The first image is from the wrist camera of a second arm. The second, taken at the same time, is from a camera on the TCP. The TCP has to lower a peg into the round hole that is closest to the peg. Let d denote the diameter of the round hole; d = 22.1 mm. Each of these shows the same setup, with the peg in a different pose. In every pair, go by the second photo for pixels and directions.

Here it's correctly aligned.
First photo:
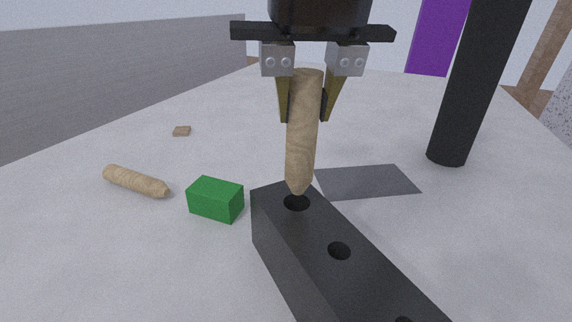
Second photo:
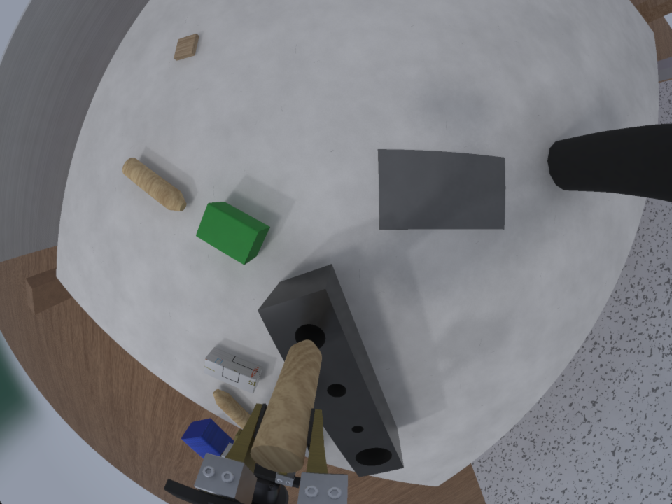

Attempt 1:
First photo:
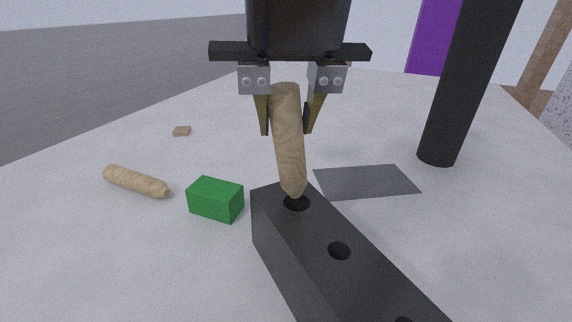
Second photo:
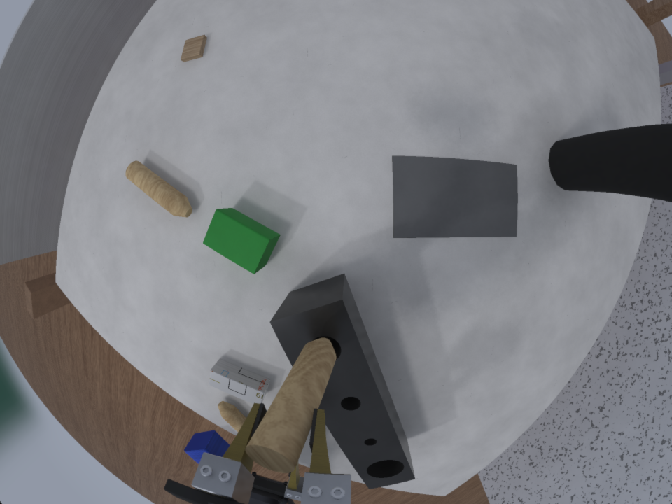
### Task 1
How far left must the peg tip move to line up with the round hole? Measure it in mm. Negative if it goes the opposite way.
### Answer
-1
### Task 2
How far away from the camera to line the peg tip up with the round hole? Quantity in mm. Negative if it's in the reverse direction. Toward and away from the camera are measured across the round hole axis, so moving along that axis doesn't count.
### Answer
7
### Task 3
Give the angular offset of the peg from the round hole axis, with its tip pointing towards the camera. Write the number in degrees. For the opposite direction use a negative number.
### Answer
6
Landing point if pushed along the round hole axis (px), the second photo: (324, 341)

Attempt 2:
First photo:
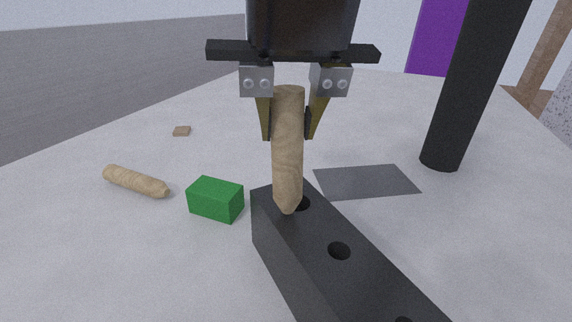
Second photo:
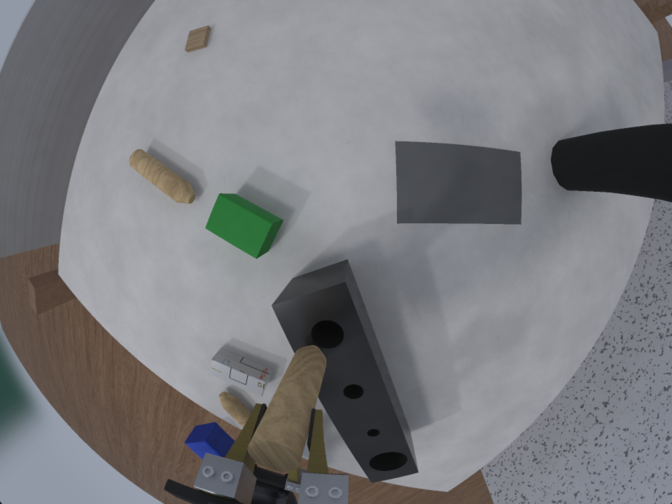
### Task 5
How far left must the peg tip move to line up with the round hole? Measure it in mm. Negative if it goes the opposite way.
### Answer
-7
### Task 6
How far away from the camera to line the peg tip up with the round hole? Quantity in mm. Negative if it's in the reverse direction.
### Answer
-14
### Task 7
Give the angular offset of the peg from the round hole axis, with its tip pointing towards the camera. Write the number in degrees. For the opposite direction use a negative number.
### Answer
-2
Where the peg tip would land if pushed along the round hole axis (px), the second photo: (314, 348)
